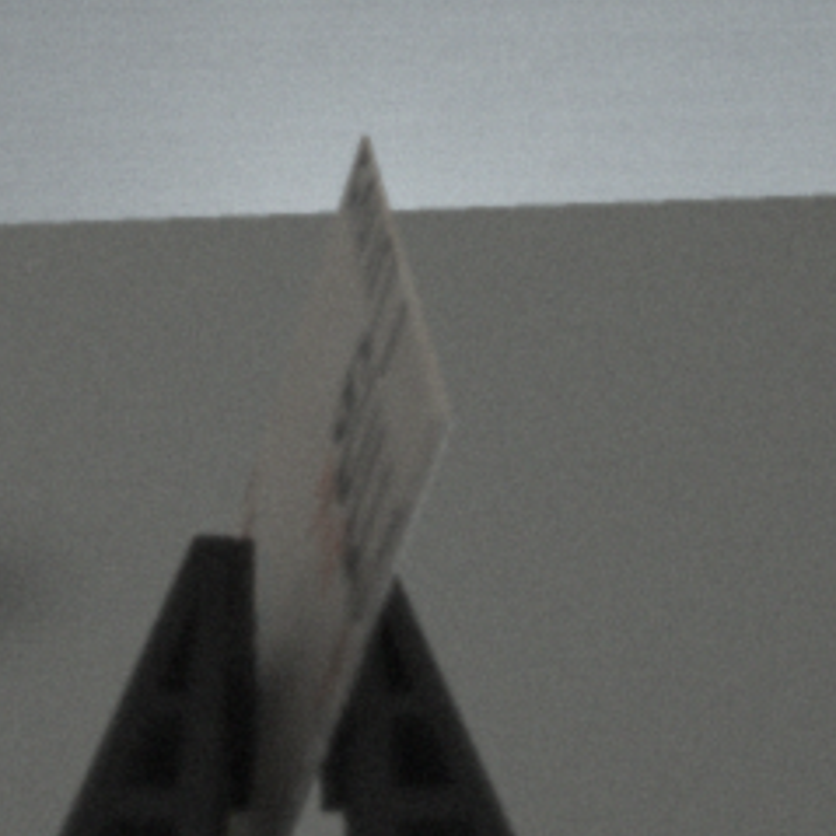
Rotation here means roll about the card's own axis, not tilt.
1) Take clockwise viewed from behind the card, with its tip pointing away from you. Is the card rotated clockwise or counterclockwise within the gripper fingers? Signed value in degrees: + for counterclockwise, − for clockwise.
-17.2
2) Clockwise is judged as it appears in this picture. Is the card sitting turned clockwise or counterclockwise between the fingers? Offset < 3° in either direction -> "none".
clockwise
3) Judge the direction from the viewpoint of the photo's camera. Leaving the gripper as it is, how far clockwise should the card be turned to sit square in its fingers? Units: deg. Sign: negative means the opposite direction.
-17.2
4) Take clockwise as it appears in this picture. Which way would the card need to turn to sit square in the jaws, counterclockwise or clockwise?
counterclockwise
